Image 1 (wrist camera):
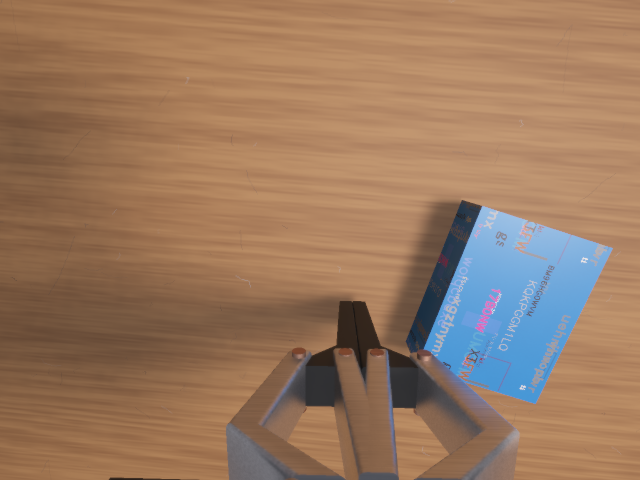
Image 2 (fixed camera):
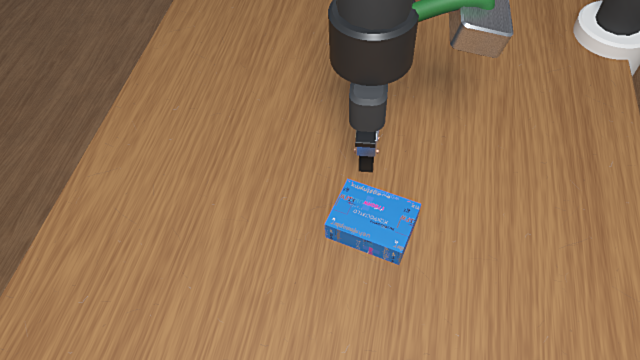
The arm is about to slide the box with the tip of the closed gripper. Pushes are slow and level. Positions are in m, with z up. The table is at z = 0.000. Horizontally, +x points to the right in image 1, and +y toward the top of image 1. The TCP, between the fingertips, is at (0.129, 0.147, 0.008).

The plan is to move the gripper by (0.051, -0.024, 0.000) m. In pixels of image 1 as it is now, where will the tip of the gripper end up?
(459, 365)

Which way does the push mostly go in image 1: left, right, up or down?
right

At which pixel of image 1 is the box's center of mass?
(497, 299)

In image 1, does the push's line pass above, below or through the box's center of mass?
Below it

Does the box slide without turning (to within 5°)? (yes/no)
no

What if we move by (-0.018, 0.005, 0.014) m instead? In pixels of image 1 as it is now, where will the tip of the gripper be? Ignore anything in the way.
(311, 316)

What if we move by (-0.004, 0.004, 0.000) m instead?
(344, 308)
